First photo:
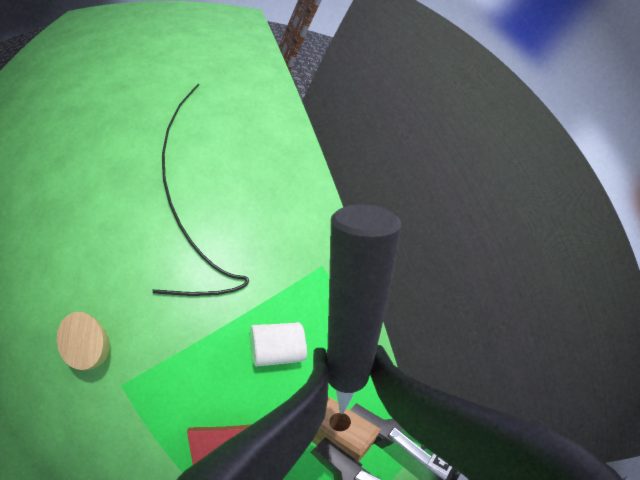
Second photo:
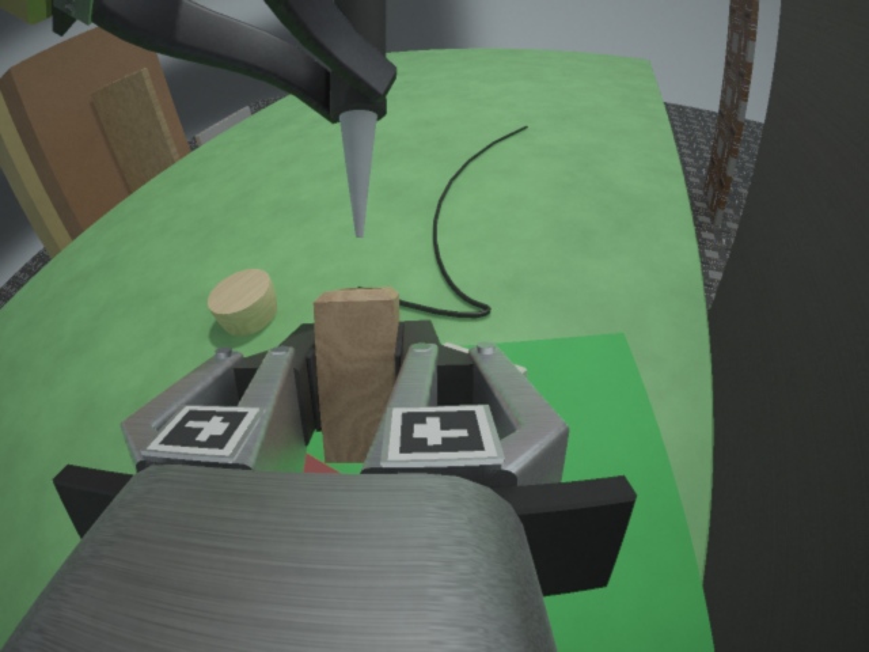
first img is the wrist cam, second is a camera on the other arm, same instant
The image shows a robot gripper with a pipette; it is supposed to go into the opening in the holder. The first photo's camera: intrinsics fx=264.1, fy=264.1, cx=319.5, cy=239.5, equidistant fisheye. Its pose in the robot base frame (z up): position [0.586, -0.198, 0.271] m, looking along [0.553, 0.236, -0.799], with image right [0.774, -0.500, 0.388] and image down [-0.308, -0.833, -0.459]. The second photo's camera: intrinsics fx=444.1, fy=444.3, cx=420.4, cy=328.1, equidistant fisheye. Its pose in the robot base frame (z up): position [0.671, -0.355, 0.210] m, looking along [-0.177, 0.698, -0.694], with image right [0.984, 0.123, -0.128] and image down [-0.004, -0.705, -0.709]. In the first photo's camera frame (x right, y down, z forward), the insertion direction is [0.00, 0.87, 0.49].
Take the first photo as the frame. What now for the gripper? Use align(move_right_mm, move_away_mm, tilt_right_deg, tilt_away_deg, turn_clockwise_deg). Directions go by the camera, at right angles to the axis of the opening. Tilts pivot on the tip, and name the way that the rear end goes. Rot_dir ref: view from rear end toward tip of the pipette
align(0.0, 0.0, 0, 0, 0)
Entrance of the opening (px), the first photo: [340, 421]
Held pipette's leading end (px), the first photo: [341, 411]
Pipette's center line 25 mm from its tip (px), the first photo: [345, 390]
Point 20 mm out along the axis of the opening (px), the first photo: [342, 408]
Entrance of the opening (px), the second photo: [361, 288]
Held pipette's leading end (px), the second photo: [359, 237]
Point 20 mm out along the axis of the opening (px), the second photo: [359, 221]
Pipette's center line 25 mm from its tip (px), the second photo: [358, 155]
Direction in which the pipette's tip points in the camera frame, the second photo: [0.03, 0.99, 0.12]
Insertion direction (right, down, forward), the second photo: [0.03, 0.99, 0.12]
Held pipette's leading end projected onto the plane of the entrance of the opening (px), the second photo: [361, 288]
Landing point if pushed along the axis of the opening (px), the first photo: [340, 421]
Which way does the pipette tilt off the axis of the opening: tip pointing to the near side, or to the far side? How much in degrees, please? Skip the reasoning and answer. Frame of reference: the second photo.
0 deg
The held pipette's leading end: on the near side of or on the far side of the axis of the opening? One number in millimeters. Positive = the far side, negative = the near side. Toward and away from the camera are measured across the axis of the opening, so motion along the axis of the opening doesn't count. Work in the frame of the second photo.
0.0
